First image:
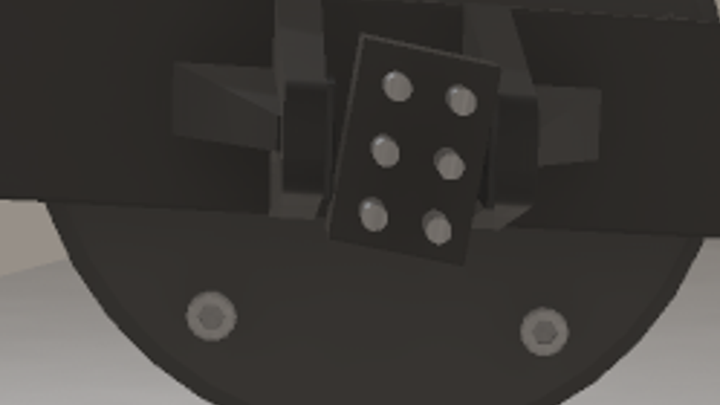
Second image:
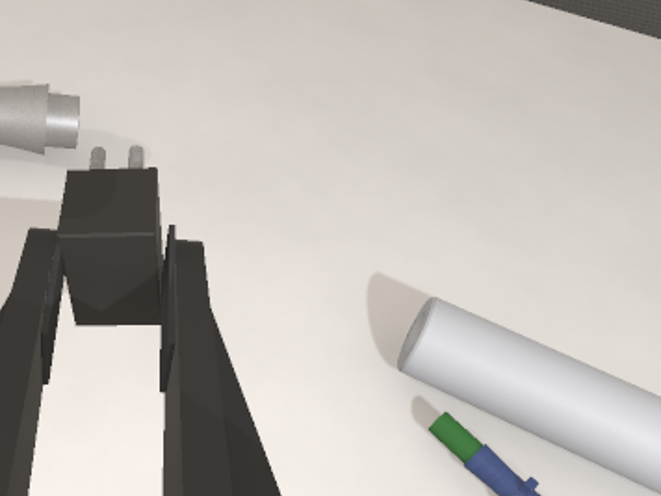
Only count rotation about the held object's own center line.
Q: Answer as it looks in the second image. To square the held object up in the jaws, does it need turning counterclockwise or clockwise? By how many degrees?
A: 8.5° clockwise
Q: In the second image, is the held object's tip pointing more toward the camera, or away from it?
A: away
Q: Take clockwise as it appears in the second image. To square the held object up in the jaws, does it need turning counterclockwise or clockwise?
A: clockwise
